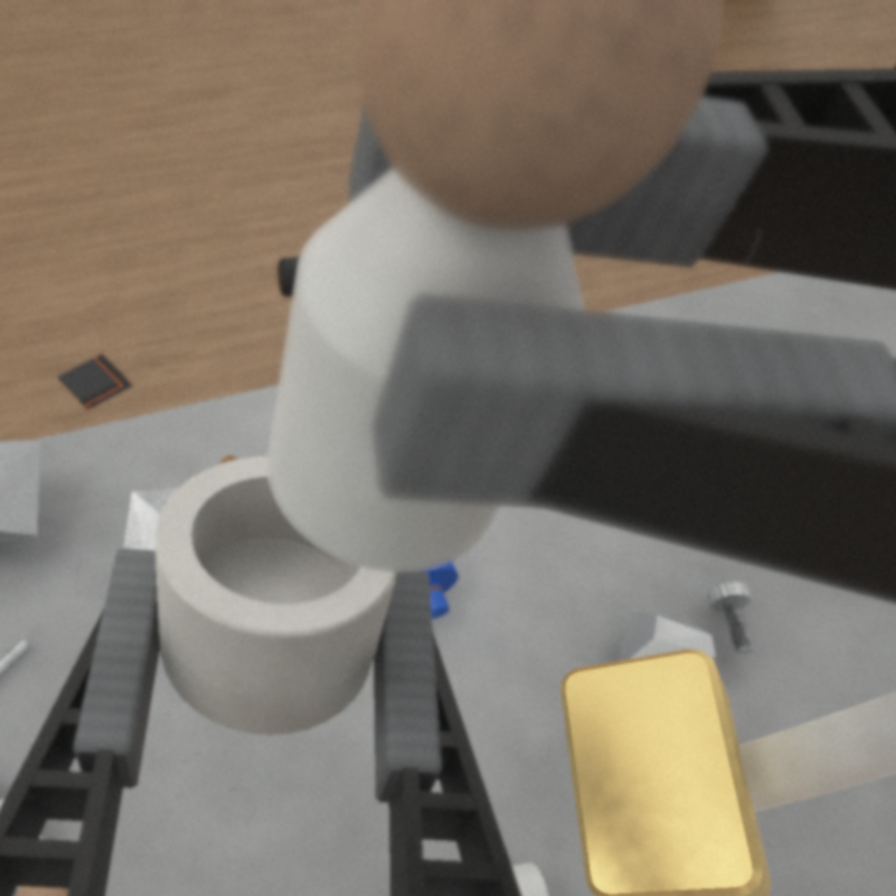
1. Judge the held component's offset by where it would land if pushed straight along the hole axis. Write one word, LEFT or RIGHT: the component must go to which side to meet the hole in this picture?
LEFT
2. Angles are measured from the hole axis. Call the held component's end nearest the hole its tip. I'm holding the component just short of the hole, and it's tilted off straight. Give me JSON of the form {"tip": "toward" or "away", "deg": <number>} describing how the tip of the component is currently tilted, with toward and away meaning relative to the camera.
{"tip": "away", "deg": 8}
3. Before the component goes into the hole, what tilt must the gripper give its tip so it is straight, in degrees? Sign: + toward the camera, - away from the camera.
+8°
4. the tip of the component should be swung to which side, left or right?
right
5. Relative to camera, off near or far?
Near
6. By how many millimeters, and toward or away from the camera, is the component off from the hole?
14.5 mm toward the camera.
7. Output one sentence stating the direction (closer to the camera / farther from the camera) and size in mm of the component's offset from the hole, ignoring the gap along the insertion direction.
The component is 14.5 mm closer to the camera.
